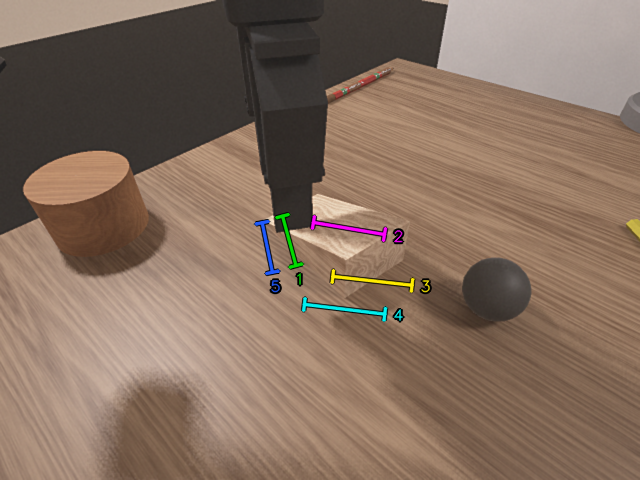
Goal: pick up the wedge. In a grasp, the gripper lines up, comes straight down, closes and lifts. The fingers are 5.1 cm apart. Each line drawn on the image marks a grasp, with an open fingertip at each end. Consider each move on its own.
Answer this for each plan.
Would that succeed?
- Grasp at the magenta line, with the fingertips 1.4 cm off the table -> No.
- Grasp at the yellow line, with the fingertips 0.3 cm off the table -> No.
